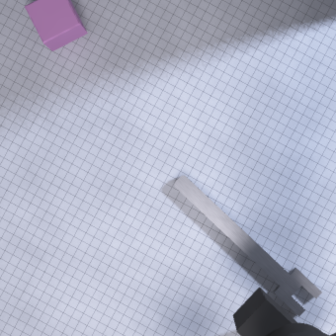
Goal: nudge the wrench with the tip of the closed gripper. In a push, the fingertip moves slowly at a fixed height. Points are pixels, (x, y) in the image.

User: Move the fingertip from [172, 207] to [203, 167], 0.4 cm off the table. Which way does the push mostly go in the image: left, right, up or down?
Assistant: up

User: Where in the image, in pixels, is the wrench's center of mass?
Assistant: [250, 247]

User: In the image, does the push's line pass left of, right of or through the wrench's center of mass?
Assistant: Left of it

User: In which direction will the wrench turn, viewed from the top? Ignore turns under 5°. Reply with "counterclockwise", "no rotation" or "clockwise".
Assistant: clockwise
